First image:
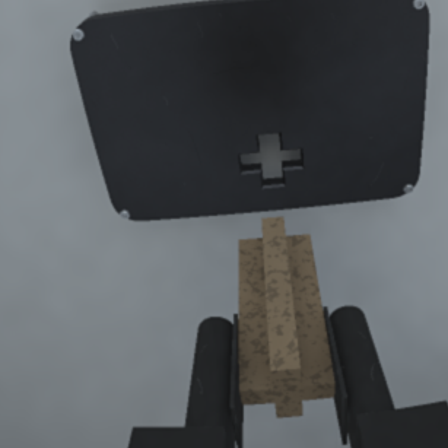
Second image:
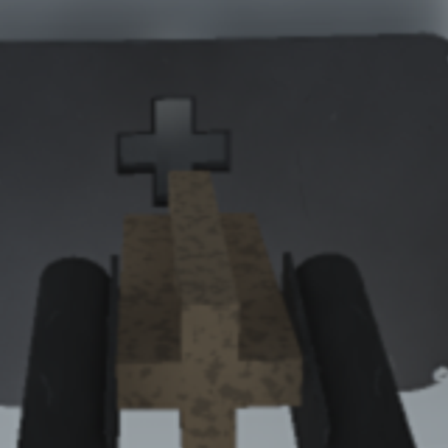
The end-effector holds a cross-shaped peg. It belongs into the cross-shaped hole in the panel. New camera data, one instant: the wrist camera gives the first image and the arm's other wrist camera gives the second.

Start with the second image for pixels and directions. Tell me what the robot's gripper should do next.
Move the cross-shaped peg 1.4 mm left and 0.5 mm toward the camera. Then guide it straight in.
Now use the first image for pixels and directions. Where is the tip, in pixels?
[274, 244]
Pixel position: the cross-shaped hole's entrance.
[271, 161]
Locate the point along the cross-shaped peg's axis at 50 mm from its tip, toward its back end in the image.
[284, 355]
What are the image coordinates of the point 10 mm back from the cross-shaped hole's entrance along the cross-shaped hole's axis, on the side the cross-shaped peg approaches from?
[272, 173]
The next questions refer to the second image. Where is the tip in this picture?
[189, 231]
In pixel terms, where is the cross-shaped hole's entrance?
[174, 152]
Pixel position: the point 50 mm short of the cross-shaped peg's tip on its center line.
[203, 342]
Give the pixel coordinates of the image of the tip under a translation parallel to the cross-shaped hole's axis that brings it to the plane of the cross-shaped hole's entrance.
[179, 154]
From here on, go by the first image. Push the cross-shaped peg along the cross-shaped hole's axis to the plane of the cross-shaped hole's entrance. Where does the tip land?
[268, 161]
